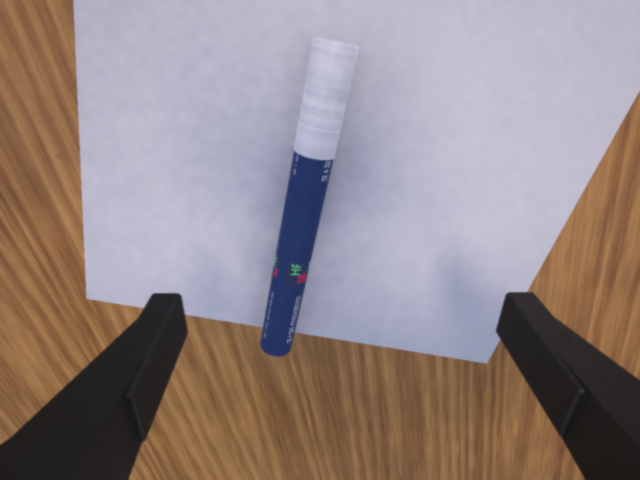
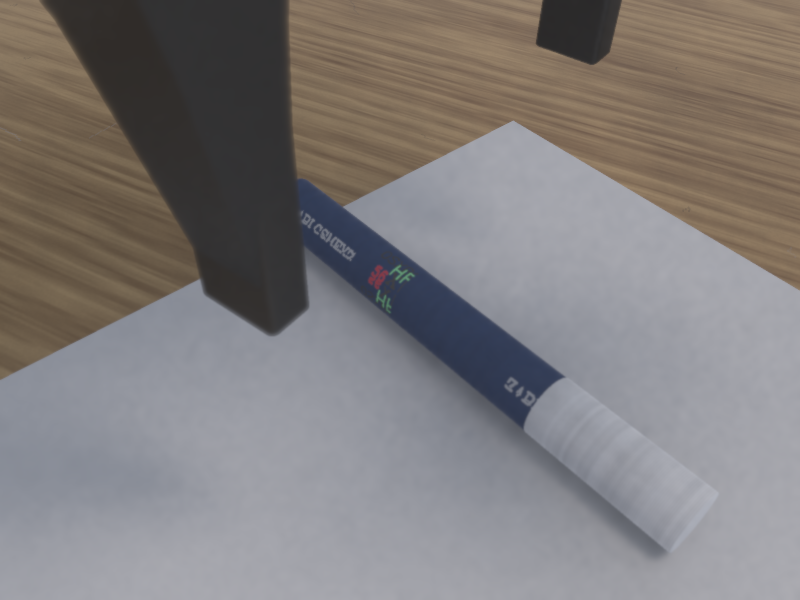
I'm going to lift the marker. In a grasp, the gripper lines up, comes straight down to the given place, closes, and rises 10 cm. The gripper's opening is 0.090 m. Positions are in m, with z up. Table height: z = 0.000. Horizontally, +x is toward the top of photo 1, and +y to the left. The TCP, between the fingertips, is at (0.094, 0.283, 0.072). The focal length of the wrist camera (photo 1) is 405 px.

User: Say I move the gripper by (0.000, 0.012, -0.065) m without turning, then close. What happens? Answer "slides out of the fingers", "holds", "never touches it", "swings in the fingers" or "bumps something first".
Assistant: holds
